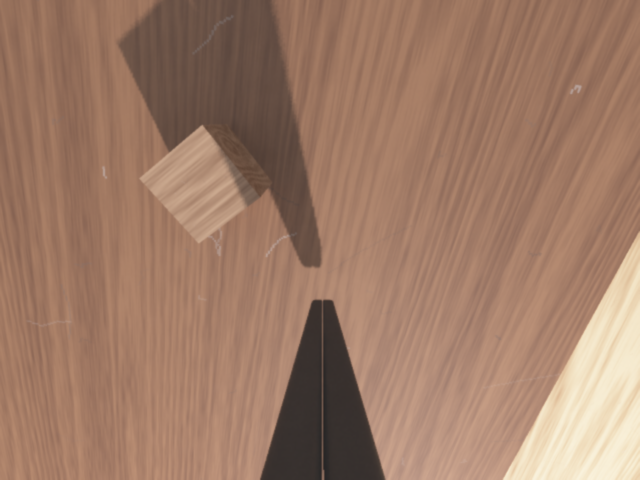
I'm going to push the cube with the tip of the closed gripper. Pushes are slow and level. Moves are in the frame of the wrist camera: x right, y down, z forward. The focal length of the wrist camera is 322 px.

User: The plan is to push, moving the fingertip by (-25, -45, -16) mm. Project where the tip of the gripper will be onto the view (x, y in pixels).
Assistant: (245, 176)

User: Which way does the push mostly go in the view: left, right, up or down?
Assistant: up

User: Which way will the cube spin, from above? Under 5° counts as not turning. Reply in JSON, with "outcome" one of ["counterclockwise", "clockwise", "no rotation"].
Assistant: {"outcome": "counterclockwise"}

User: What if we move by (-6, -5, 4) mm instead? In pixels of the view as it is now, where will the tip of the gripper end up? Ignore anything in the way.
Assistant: (307, 290)

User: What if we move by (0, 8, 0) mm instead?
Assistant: (322, 327)

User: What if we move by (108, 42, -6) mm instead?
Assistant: (634, 430)

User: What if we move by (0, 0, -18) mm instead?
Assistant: (322, 318)
